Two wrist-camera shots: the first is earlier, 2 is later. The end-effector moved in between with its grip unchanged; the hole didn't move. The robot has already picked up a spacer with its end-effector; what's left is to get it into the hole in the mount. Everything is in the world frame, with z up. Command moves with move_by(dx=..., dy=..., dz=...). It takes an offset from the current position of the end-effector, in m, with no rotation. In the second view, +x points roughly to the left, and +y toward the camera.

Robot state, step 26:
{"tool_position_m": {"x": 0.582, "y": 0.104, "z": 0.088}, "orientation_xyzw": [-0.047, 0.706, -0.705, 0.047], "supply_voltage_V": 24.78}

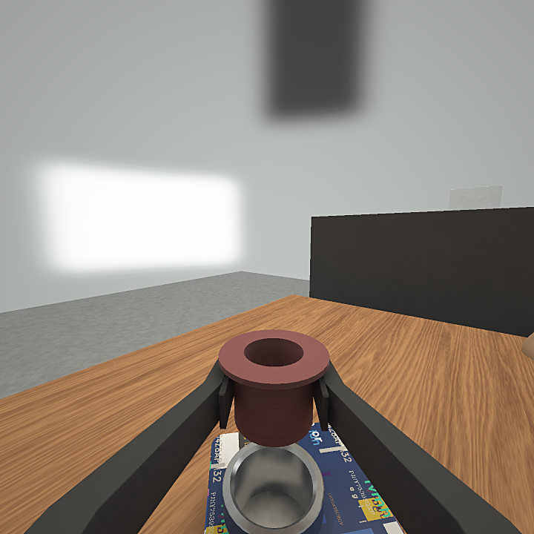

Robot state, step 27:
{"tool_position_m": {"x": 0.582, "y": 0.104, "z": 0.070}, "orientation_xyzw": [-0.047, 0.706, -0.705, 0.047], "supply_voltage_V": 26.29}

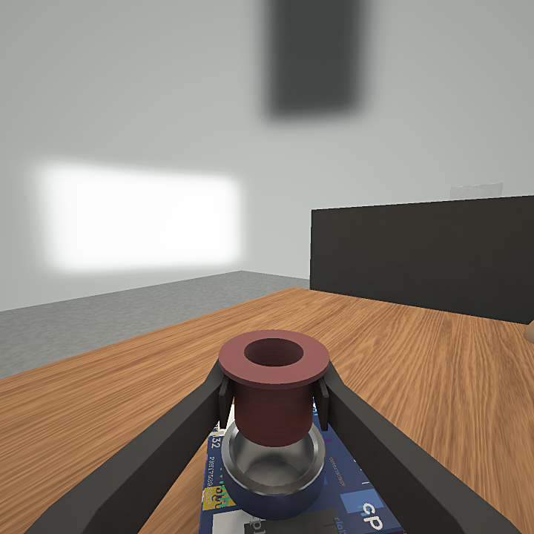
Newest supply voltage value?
26.29 V
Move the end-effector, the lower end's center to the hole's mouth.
move_by(dx=0.000, dy=-0.001, dz=-0.014)
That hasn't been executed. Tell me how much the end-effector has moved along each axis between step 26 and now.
{"x": 0.000, "y": 0.000, "z": -0.018}
